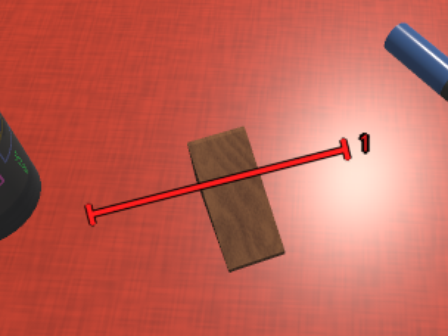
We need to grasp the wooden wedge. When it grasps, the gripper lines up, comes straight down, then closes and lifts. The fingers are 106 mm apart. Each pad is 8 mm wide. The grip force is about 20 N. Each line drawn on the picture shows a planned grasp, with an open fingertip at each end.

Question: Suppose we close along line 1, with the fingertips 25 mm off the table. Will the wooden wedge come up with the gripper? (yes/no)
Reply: no
